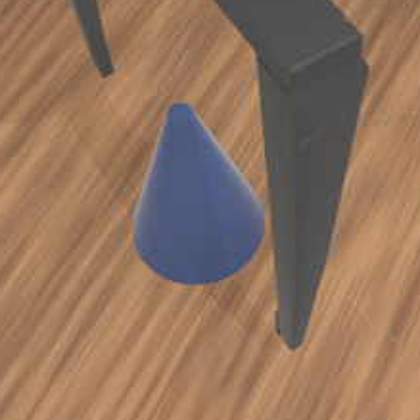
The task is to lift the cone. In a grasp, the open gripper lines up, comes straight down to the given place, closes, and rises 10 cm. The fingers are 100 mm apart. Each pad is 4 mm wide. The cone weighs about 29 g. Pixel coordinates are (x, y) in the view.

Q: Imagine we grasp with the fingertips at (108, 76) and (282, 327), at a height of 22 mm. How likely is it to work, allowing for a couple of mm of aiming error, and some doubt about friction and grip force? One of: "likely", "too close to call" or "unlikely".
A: likely
